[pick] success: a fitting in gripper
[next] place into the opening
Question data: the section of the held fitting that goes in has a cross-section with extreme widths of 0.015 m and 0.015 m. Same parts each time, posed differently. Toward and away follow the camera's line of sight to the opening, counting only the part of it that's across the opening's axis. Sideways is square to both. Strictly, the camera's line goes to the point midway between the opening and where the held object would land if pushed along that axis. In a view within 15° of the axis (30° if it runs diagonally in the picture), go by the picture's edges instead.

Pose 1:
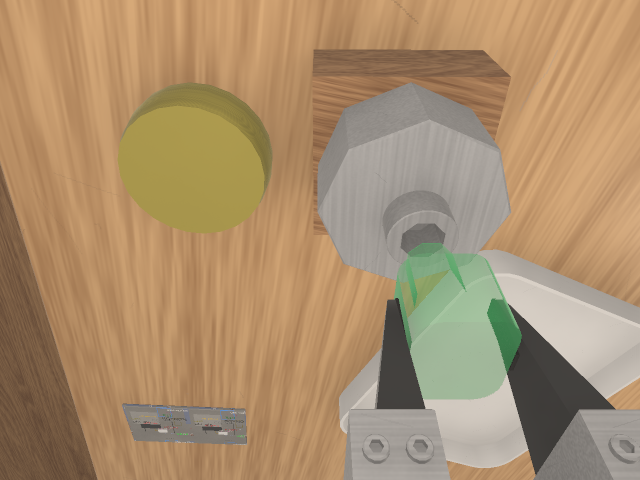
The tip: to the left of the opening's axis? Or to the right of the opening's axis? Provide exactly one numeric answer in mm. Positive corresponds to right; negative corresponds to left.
0.0
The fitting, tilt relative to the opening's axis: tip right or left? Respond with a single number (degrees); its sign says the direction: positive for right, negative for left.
0.0
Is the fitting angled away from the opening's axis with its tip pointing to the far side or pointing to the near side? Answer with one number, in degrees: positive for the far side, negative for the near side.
0.0
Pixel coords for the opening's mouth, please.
(422, 240)

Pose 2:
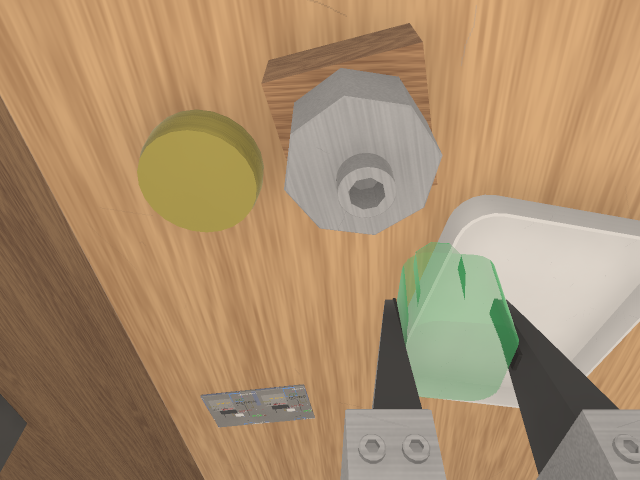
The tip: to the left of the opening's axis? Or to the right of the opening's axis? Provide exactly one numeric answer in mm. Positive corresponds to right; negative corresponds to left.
19.9
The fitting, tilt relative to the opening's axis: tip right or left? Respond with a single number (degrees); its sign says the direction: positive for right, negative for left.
5.0
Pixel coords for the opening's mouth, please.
(366, 194)

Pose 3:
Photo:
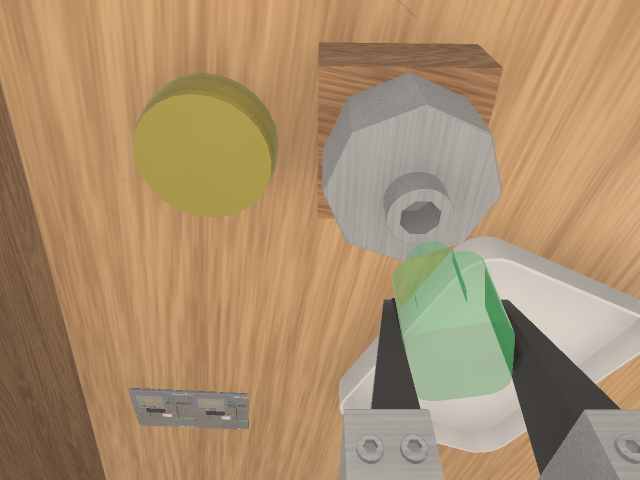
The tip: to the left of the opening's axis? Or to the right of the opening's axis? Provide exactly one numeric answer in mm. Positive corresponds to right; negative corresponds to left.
-1.0
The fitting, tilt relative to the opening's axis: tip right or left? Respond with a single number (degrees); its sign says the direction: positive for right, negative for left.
0.6
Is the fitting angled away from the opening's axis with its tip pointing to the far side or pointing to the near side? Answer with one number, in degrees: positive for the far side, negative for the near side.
-1.8
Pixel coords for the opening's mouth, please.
(420, 218)

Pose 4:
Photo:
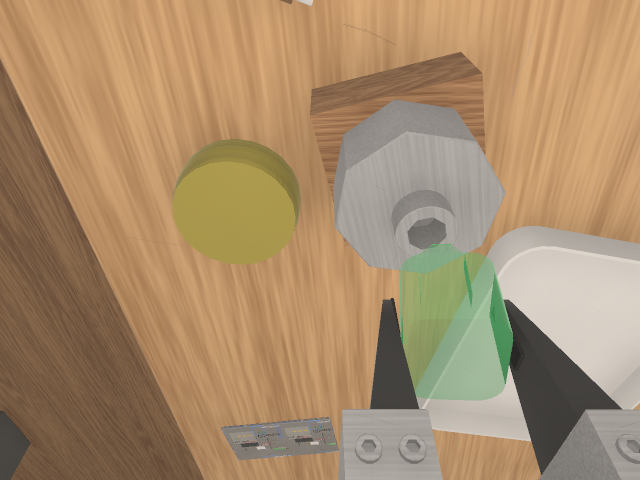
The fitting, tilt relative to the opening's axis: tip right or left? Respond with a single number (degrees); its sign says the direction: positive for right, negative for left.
7.0
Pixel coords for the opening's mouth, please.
(427, 233)

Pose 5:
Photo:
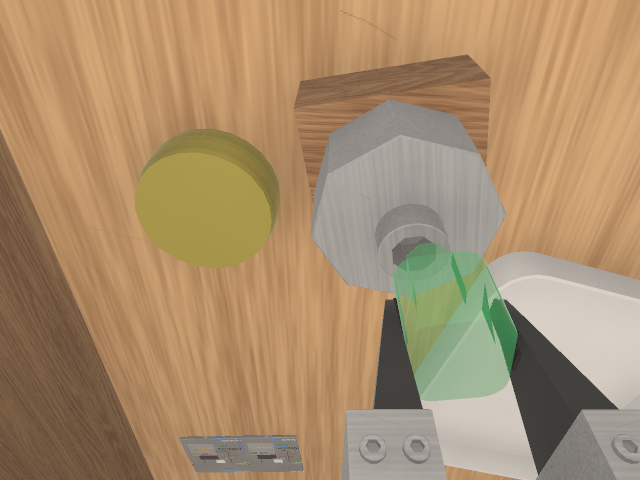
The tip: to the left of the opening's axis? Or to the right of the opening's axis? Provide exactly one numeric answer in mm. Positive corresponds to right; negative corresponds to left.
4.4
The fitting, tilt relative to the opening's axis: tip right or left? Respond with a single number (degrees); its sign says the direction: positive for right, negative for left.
-1.2
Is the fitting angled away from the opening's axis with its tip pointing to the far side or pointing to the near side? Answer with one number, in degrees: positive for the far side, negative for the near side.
-2.9
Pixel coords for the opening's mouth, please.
(414, 254)

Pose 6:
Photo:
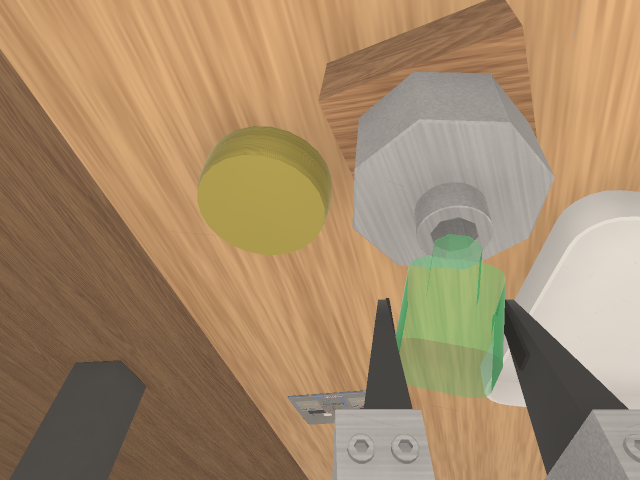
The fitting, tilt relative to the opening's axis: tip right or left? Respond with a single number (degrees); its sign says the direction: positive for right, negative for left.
12.0
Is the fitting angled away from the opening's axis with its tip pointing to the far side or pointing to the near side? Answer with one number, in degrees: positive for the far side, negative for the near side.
-5.8
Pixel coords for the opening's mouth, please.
(454, 235)

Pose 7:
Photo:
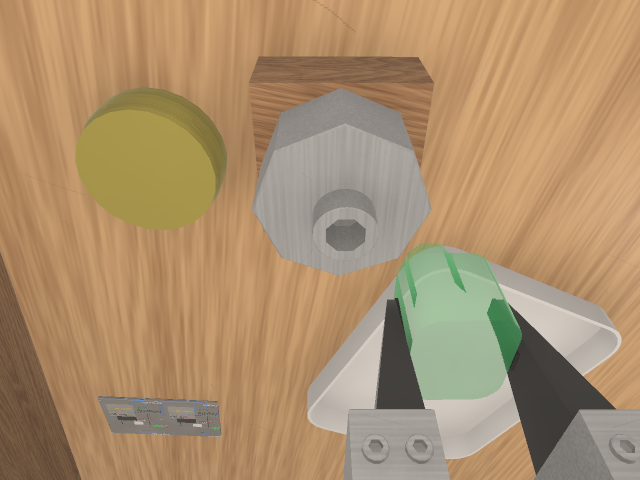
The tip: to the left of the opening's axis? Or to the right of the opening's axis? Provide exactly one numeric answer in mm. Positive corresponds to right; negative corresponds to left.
27.2
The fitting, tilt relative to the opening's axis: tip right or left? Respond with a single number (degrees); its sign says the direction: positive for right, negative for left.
-0.7
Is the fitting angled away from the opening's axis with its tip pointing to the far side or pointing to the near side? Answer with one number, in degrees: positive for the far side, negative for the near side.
0.5
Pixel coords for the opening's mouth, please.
(345, 235)

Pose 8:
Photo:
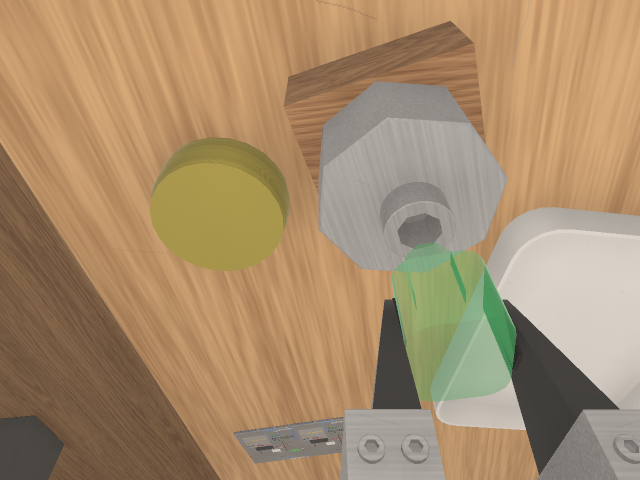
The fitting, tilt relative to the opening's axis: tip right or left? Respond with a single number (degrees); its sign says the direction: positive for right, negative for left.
-0.5
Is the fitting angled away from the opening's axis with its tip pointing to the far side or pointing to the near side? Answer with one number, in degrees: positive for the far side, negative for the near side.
0.1
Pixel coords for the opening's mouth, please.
(419, 231)
